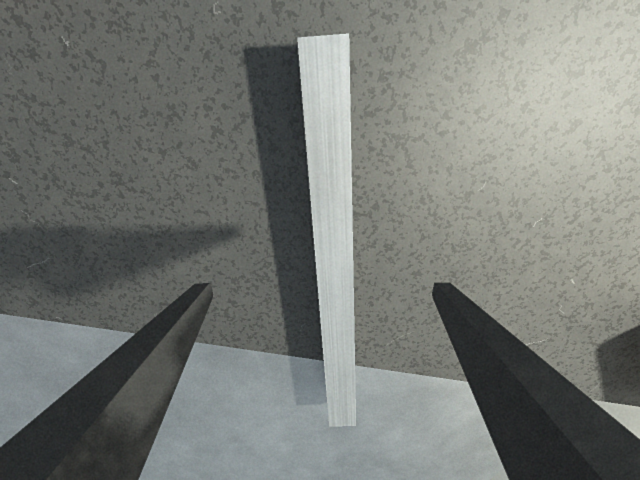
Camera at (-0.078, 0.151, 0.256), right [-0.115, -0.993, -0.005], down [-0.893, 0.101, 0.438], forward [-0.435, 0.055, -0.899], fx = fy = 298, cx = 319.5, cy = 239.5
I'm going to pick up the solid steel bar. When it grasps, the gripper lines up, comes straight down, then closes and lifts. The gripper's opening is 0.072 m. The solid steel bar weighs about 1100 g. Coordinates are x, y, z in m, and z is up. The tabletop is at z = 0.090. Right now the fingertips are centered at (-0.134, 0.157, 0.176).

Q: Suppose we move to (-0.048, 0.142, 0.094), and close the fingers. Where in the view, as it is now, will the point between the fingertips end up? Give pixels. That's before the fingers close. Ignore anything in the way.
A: (333, 18)

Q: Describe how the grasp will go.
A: The fingers miss it, and close on air.

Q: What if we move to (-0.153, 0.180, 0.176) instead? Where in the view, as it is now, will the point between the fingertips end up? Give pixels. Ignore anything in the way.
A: (262, 338)

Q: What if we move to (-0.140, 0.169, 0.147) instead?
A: (296, 263)

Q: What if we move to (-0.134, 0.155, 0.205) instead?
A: (328, 361)

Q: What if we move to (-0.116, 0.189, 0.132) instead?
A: (244, 202)
